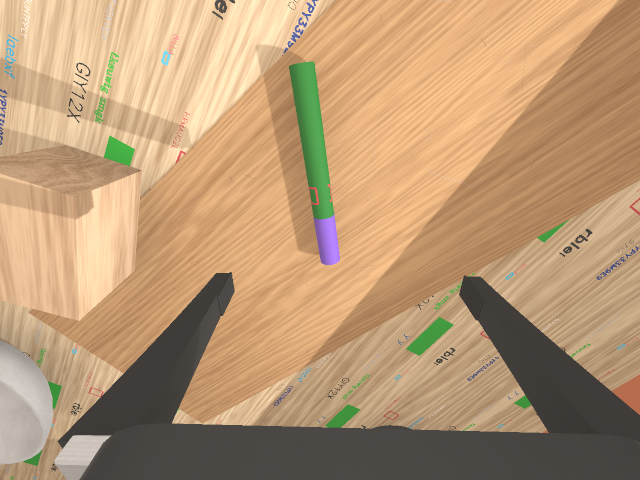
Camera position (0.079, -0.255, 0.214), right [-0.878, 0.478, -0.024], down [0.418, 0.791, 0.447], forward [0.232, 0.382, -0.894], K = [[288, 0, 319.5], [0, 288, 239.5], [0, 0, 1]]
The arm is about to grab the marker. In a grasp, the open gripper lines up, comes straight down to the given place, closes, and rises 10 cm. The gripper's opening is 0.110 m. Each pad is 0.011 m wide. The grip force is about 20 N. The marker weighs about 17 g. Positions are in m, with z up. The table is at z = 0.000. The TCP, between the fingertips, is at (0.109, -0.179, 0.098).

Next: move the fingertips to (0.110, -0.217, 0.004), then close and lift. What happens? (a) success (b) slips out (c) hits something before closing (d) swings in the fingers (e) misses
a

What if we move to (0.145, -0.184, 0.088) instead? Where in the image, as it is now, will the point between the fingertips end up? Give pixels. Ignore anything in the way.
(281, 291)

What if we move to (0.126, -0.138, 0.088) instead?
(351, 335)

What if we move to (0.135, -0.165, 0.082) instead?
(315, 301)

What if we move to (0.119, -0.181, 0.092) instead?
(327, 280)
